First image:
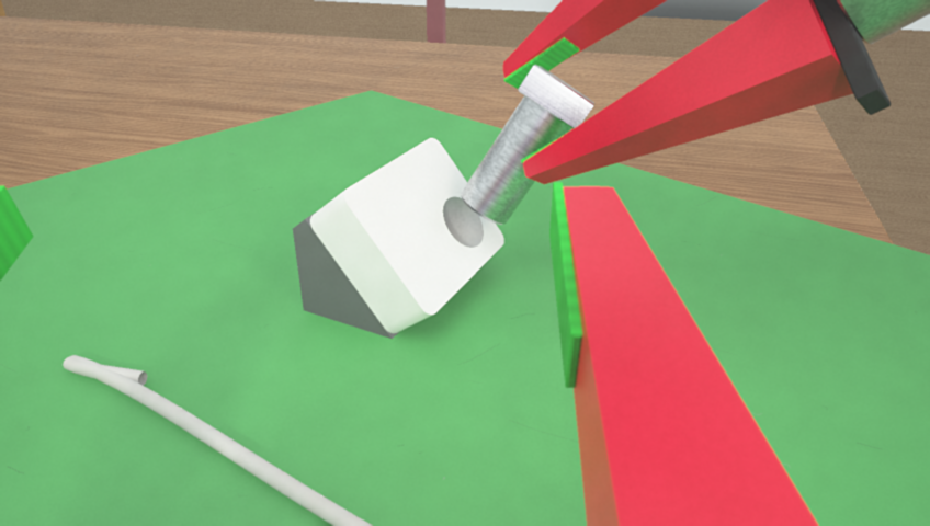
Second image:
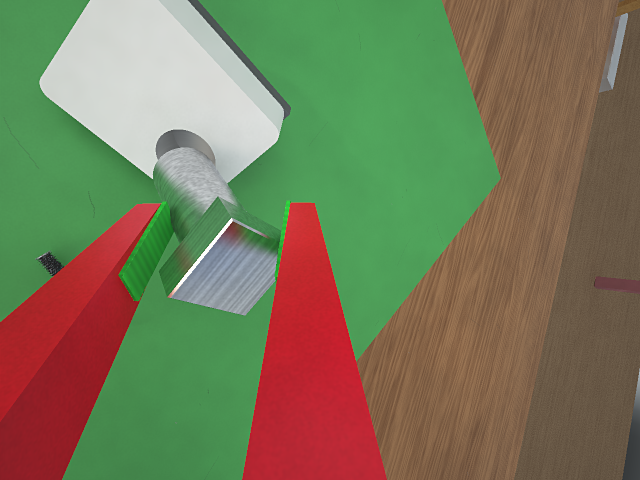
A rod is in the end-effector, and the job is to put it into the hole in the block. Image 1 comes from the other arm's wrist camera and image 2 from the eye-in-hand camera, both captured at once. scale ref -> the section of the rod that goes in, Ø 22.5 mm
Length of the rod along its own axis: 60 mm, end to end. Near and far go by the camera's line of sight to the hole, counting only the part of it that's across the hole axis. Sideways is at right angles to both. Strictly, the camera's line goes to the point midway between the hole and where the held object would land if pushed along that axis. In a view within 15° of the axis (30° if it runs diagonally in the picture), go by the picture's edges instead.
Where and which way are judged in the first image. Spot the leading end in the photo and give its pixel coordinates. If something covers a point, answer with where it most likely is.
[482, 210]
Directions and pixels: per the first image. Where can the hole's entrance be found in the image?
[463, 221]
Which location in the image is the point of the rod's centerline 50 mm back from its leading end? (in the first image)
[551, 106]
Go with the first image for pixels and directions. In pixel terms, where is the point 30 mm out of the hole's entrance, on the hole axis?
[515, 190]
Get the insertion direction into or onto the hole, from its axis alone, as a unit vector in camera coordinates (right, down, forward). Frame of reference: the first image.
[-0.68, 0.38, 0.62]
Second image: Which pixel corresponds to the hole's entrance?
[185, 157]
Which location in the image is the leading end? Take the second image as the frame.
[184, 173]
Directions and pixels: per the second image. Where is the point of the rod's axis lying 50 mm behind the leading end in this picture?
[227, 252]
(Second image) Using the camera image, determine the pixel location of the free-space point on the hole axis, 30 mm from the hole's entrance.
[158, 198]
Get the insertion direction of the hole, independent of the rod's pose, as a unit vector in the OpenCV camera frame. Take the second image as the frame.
[0.01, -0.64, 0.77]
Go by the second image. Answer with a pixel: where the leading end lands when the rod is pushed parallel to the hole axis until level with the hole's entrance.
[191, 162]
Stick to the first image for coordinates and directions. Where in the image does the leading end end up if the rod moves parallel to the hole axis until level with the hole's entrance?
[466, 219]
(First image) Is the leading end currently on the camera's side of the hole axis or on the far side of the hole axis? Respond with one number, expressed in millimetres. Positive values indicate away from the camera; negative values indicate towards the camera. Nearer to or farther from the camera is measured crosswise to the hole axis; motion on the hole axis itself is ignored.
2.7
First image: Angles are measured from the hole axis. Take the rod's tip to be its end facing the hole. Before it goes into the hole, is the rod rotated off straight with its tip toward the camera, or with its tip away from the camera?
It's rotated with its tip toward the camera.
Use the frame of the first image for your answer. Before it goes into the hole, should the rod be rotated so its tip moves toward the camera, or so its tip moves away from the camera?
It should be rotated so its tip moves away from the camera.
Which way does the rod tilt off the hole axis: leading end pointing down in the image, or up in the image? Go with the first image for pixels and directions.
down
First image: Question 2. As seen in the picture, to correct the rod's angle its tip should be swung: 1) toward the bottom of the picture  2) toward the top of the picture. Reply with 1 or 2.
2
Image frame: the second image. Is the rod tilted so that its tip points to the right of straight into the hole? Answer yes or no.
no
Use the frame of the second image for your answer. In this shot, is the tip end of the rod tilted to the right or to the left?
It's tilted to the left.
